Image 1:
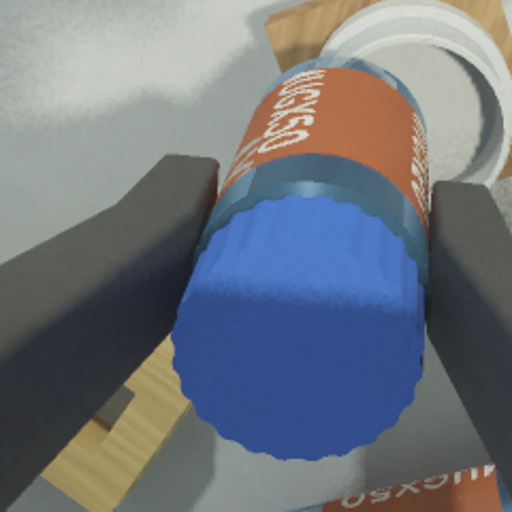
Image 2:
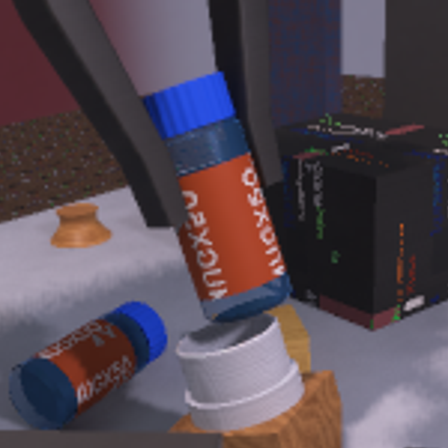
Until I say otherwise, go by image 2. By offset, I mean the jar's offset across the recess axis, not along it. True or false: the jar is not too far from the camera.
False

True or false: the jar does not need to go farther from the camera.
True

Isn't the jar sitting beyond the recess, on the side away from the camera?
Yes

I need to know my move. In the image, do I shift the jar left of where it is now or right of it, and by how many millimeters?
Left of it, 9.3 mm

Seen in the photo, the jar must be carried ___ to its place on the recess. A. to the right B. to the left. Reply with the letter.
B

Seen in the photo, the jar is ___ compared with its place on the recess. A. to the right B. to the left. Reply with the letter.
A

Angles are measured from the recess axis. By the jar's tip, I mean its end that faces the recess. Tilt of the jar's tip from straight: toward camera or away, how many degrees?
Toward, 3.8°
